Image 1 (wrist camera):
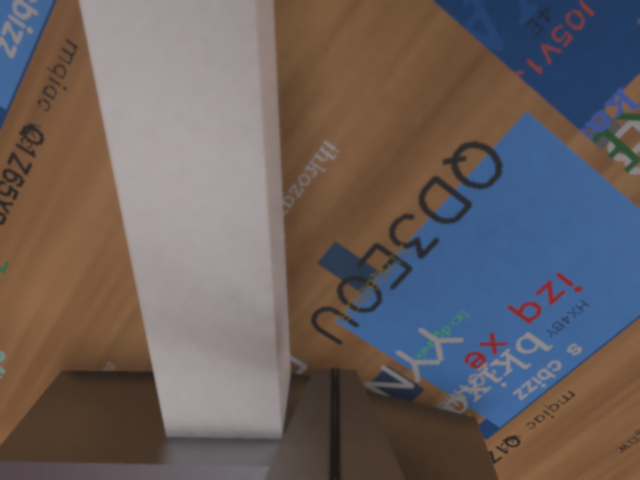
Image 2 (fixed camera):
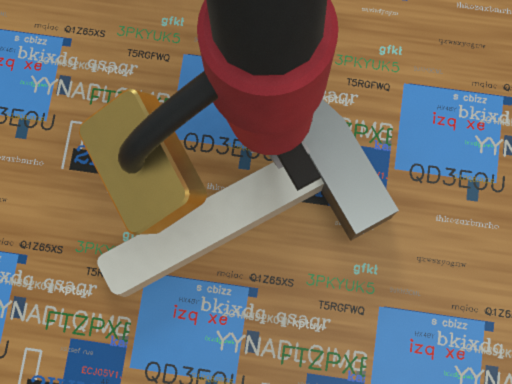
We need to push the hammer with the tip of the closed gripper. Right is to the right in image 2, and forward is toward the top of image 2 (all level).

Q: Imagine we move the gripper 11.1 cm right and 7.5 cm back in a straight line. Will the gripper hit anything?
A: Yes
